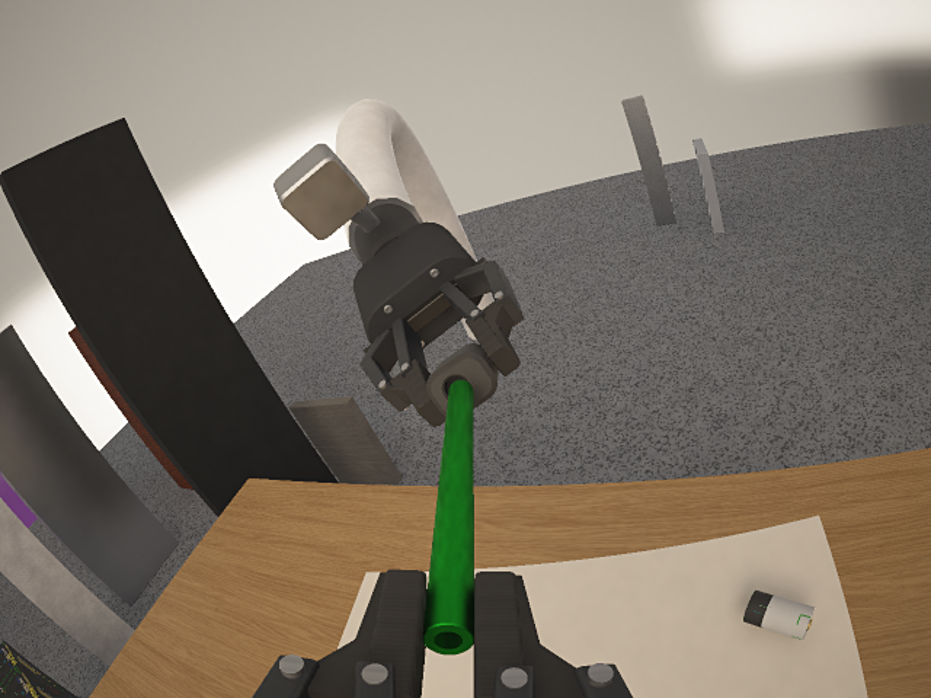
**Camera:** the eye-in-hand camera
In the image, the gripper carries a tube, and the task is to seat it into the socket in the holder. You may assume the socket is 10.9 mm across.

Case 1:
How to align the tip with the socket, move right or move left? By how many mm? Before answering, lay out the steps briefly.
Tip at [461, 391], socket at [456, 388]
Gap along the axis ≈ 5.3 mm
Pushed straight in, it lands at [462, 388]
Its miss has a component of 5.8 px right
Scale that way ≈ 2.25 px/mm
Offset = 5.8 / 2.25 = 2.6 mm
Answer: left, 2.6 mm
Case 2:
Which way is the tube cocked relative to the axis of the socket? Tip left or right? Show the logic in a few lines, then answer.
Tip at [461, 391]
50 mm back along its center line: [458, 445]
If it were straight, that would be at [448, 423]
The difference has a component of 9.4 px right
At about 2.92 px/mm, that's 9.4 / 2.92 = 3.2 mm
Its tail end leans asin(3.2 / 50) = 4° that way, so its tip points left
Answer: left
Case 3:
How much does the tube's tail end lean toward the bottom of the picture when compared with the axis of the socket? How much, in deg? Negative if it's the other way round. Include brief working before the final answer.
Tip at [461, 391]
50 mm back along its center line: [458, 445]
If it were straight, that would be at [448, 423]
The difference has a component of 22.0 px toward the bottom of the picture
At about 2.78 px/mm, that's 22.0 / 2.78 = 7.9 mm
Its tail end leans asin(7.9 / 50) = 9° that way, so its tip points toward the top of the picture
Answer: +9
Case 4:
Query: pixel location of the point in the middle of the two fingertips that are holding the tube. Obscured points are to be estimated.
[450, 597]
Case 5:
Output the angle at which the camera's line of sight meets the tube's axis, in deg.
22°
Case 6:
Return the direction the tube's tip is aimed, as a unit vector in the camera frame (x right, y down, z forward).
[0.01, -0.30, 0.95]
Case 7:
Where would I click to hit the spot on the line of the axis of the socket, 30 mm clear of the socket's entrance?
[449, 405]
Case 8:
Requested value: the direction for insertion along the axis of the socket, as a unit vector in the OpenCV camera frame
[0.08, -0.14, 0.99]
